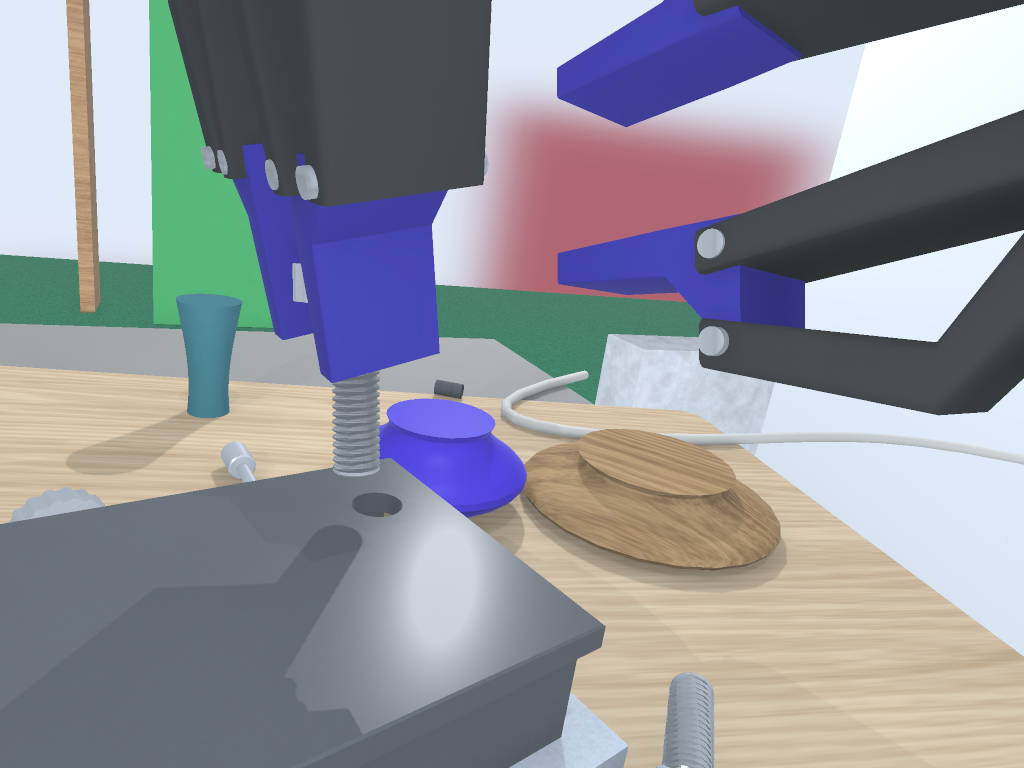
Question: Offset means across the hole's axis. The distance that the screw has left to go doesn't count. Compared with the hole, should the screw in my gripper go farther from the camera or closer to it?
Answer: It should go farther from the camera.

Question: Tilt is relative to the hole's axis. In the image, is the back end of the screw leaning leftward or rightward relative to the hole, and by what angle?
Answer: Leftward, 5°

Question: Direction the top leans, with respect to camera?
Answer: Away from the camera.

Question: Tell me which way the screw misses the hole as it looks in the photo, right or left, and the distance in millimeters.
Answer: Left, 4.9 millimeters

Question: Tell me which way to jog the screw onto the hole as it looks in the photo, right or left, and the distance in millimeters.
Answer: Right, 4.9 millimeters
